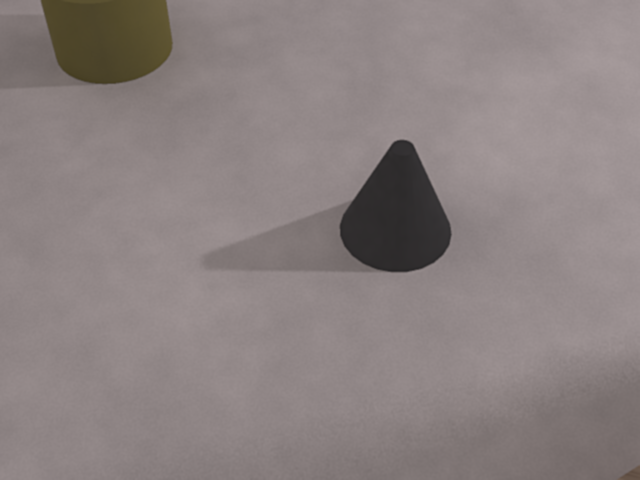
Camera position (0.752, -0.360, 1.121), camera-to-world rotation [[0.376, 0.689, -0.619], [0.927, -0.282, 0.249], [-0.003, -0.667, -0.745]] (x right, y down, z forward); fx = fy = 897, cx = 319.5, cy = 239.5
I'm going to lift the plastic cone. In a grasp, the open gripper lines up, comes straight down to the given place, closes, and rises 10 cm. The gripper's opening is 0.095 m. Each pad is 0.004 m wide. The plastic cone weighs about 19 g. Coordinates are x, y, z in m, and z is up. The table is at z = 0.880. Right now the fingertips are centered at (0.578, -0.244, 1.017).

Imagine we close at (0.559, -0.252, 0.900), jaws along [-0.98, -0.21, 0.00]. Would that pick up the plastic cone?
Yes
